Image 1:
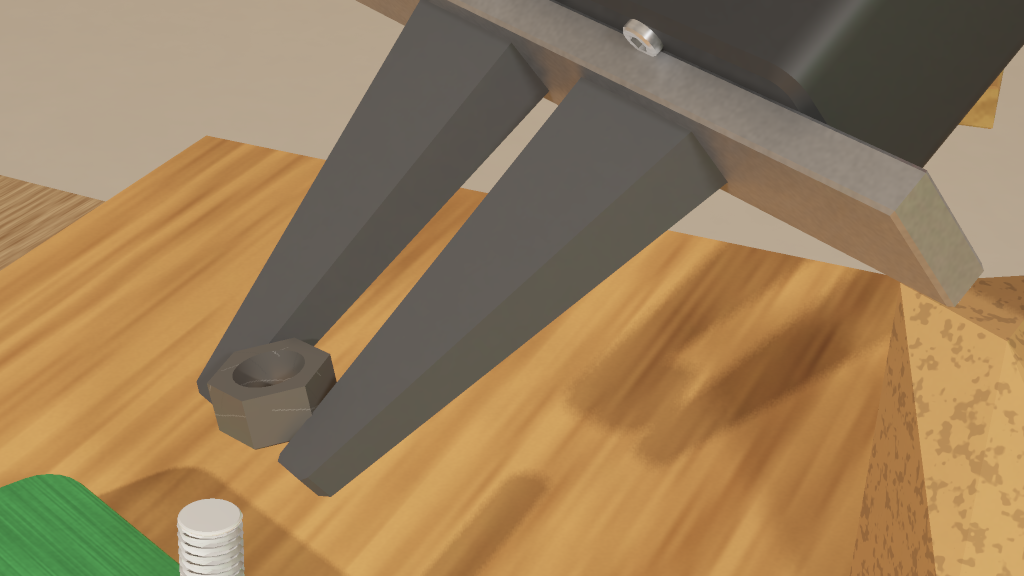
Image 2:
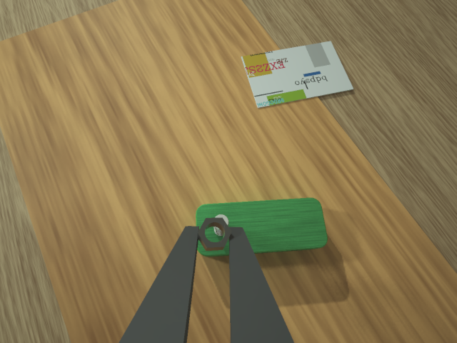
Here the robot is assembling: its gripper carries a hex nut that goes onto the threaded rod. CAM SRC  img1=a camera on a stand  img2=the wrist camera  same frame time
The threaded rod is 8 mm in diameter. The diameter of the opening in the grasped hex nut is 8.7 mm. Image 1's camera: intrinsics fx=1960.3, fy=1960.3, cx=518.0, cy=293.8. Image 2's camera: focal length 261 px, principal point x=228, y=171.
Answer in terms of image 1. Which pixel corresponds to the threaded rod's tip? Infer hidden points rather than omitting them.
x=209, y=515
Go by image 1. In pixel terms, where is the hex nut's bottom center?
x=281, y=417
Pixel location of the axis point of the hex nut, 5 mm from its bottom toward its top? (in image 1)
x=272, y=381
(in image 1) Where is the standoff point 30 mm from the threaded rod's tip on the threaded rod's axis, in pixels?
x=199, y=294
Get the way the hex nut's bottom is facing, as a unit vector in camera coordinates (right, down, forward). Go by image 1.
[0.16, 0.88, 0.45]
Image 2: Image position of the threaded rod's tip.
x=221, y=222
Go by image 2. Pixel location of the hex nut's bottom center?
x=213, y=236
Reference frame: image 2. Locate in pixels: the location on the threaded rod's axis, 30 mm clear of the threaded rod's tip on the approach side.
x=221, y=210
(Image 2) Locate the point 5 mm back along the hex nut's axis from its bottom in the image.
x=214, y=233
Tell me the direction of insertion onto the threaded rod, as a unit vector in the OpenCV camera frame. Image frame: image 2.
[-0.03, 0.33, 0.94]
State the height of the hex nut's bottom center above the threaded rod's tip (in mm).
12.7 mm
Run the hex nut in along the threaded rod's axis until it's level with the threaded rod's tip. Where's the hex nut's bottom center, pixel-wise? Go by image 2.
x=213, y=238
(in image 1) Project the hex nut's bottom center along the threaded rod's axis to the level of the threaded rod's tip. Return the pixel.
x=283, y=507
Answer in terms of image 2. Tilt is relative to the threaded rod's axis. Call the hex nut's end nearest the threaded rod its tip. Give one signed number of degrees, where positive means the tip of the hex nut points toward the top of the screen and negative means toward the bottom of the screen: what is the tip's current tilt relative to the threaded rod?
-9
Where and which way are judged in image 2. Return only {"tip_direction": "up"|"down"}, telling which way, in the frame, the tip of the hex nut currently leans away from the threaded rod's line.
{"tip_direction": "down"}
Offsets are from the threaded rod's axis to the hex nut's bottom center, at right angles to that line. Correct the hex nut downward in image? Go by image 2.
No
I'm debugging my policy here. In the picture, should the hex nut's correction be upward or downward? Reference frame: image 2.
Upward
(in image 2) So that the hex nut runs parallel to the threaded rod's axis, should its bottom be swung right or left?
Right
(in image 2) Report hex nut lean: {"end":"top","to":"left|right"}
{"end":"top","to":"right"}
